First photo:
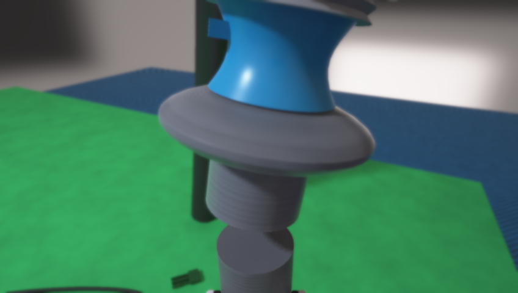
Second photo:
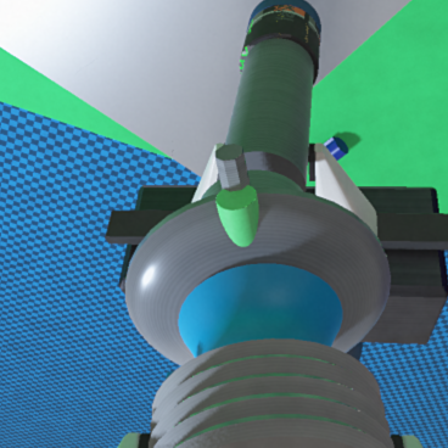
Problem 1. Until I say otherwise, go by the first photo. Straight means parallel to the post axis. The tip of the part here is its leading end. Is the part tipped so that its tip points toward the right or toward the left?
Its tip points toward the left.
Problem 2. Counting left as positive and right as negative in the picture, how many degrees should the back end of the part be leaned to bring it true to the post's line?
10°
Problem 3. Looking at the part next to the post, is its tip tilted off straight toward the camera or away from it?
Its tip is tilted off toward the camera.
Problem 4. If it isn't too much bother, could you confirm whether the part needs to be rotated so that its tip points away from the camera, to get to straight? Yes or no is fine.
Yes
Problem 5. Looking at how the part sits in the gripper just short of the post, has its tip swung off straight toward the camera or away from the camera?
Its tip has swung 5° toward the camera.
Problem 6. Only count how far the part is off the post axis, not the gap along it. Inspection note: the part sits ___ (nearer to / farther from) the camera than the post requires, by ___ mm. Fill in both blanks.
Farther from, 2.6 mm
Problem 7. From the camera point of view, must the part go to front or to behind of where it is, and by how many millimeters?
To front, 2.6 mm
